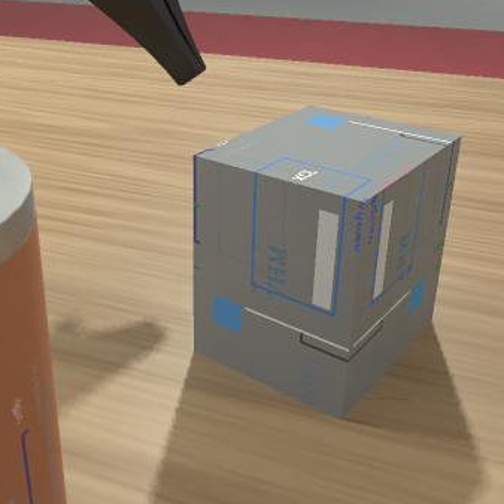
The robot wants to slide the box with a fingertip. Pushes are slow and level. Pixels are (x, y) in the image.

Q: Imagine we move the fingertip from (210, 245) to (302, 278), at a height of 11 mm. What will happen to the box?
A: It slides, and turns clockwise by about 10° (seen from above).
